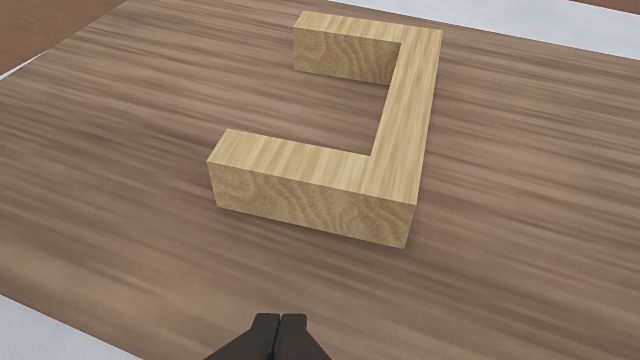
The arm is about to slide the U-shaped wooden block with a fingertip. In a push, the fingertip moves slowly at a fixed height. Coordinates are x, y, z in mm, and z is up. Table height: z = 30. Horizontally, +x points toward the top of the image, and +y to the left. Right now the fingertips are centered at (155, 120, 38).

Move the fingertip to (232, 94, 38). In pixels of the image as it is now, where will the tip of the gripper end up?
(353, 152)

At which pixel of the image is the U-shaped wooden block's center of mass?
(365, 111)

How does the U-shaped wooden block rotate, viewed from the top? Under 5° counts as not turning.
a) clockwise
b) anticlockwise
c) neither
c
